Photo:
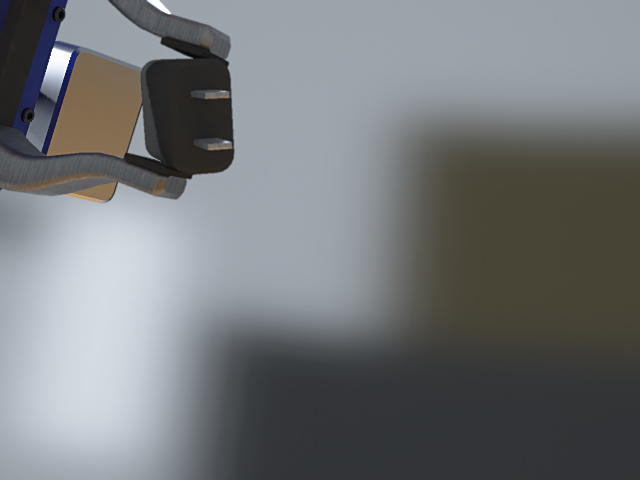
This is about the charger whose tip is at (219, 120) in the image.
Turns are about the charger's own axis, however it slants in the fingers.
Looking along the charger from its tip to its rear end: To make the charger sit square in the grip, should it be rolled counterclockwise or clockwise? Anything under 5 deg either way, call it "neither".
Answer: Clockwise
